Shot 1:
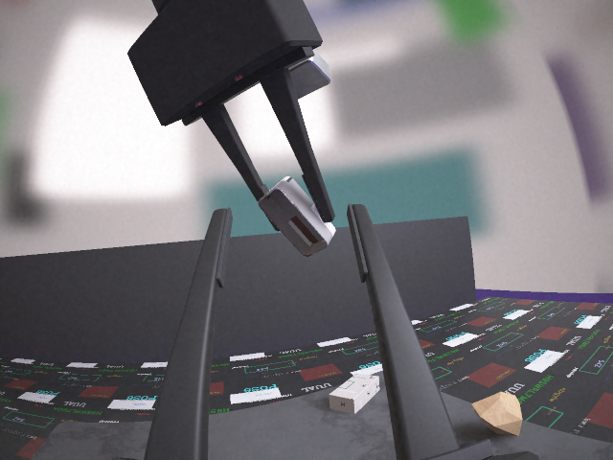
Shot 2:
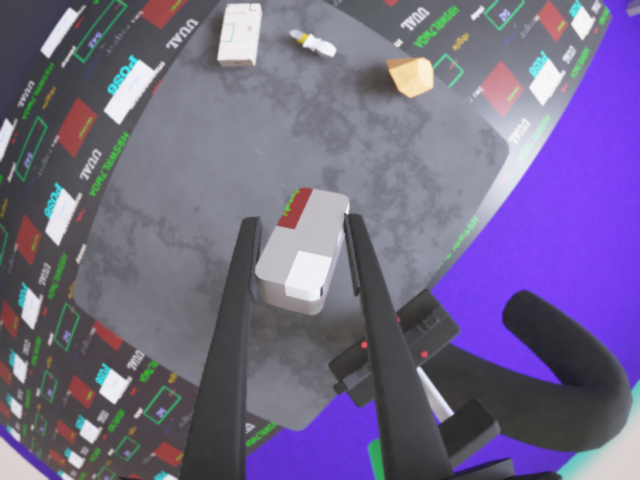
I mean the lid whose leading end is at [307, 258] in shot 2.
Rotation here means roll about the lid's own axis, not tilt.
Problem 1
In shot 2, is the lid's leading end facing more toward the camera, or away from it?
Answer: away
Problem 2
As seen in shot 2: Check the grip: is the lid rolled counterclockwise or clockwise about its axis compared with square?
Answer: clockwise
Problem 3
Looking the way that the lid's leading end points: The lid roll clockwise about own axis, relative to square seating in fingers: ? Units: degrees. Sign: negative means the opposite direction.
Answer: 19
